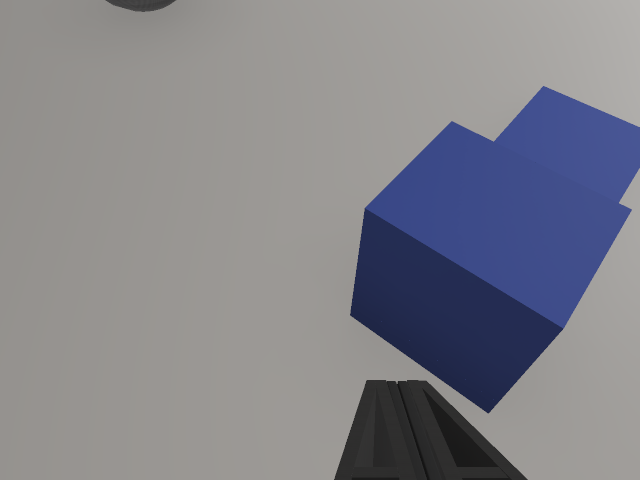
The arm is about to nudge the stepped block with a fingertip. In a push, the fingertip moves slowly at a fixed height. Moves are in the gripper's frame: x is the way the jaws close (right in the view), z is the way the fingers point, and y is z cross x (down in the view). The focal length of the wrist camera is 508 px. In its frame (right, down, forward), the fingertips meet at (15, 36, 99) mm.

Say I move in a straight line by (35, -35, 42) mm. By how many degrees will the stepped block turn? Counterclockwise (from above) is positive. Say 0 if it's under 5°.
0
